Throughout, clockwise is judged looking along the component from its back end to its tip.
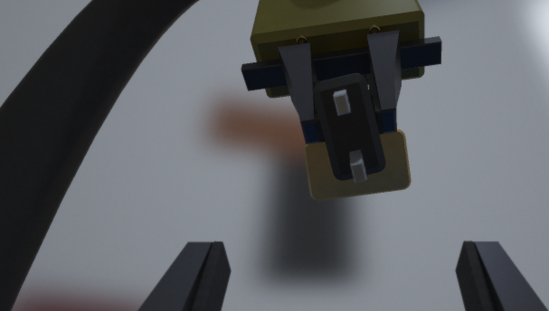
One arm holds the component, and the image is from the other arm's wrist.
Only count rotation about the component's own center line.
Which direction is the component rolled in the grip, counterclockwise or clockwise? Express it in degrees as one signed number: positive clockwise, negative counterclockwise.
6

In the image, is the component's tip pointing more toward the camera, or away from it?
toward
